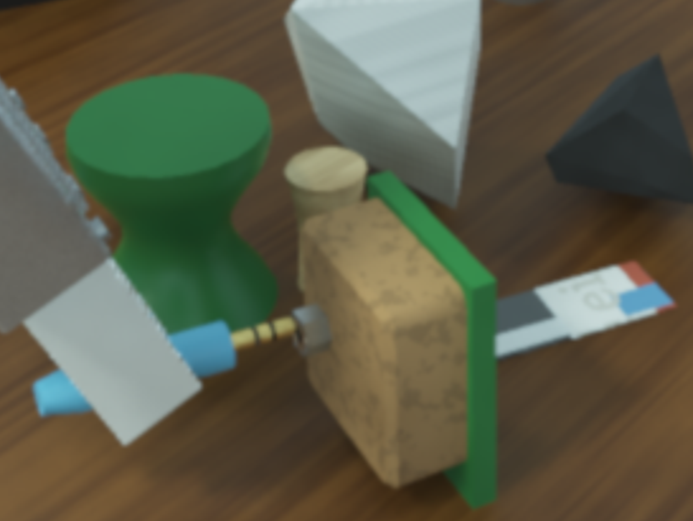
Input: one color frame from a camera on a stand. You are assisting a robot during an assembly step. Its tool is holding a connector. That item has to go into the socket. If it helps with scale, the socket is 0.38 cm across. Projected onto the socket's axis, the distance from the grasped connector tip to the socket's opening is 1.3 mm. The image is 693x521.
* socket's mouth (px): (298, 334)
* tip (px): (293, 325)
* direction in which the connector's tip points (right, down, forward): [0.88, -0.17, 0.44]
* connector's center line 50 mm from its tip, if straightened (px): (48, 407)
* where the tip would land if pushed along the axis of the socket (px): (298, 323)
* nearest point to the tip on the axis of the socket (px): (293, 336)

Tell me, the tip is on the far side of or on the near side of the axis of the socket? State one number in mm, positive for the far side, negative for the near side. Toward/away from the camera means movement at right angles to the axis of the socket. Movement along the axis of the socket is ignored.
-2.2

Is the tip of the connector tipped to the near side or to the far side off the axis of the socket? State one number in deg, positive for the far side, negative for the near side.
-1

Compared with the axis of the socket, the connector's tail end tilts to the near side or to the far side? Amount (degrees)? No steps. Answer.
far side, 1°
